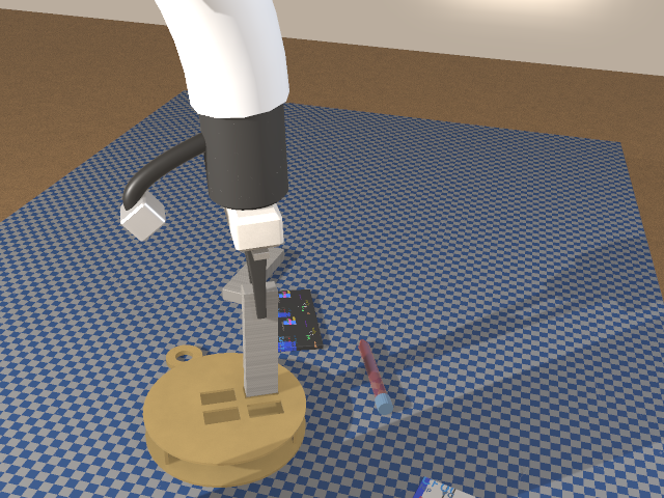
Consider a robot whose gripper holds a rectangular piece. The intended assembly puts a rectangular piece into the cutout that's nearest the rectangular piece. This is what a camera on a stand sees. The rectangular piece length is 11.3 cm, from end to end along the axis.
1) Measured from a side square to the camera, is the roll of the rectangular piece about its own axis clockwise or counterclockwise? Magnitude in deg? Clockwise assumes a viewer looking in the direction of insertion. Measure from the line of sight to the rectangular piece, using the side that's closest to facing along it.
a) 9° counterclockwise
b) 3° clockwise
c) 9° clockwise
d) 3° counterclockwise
a
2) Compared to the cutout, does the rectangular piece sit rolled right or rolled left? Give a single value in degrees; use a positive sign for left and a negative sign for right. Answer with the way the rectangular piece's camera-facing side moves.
0
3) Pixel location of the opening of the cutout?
[260, 390]
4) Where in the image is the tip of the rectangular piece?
[260, 390]
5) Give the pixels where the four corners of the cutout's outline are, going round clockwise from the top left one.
[242, 386], [275, 382], [279, 394], [245, 399]
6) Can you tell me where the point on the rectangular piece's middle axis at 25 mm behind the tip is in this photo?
[260, 368]
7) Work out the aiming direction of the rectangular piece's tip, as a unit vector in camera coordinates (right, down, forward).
[-0.04, 0.86, 0.50]
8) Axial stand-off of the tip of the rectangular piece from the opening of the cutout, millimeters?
0.2 mm
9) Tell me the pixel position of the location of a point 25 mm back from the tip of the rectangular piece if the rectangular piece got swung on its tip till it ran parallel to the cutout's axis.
[260, 368]
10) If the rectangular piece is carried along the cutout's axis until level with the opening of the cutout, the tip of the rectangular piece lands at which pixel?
[260, 390]
